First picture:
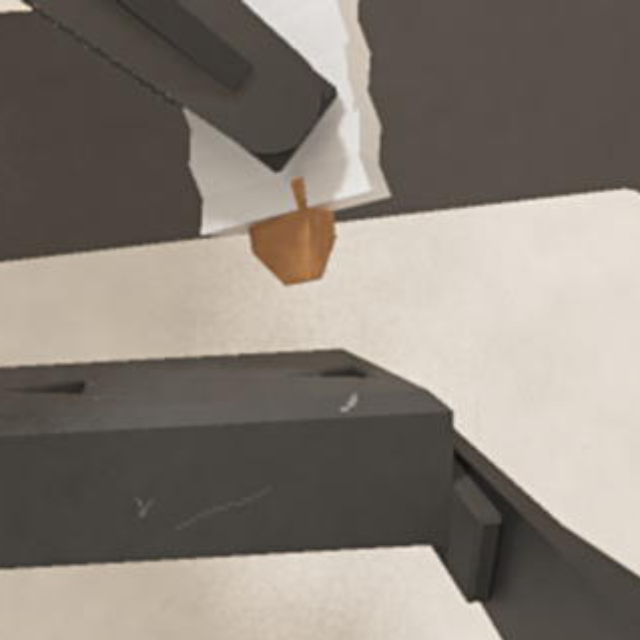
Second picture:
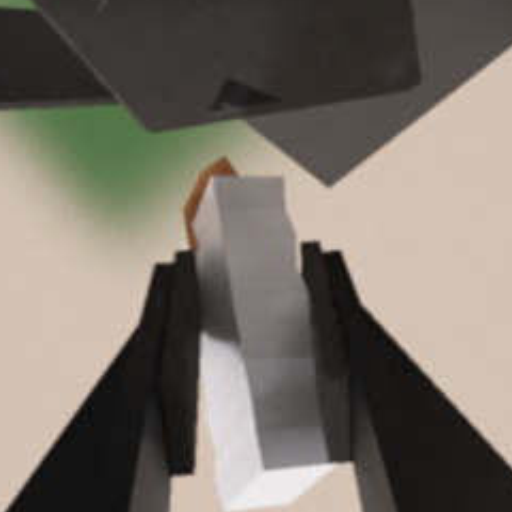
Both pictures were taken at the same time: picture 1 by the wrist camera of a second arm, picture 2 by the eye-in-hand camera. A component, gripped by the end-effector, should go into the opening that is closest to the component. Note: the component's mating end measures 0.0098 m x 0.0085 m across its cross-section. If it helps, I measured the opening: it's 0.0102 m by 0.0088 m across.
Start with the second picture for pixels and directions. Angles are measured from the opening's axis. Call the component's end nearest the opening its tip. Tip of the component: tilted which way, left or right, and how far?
5° to the left

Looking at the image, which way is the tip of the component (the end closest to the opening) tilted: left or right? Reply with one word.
left

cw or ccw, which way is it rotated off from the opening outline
cw

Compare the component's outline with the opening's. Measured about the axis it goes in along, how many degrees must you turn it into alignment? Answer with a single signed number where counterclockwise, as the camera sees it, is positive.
+29 degrees

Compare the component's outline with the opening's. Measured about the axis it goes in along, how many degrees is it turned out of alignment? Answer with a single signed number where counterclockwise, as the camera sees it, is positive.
-29 degrees

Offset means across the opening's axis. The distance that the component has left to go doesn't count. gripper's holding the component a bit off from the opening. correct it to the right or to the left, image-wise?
to the right

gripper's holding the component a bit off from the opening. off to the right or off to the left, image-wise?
to the left

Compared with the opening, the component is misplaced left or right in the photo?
Left

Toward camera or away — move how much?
3.7 mm away from the camera.

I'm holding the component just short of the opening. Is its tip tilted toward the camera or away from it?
Away from the camera.
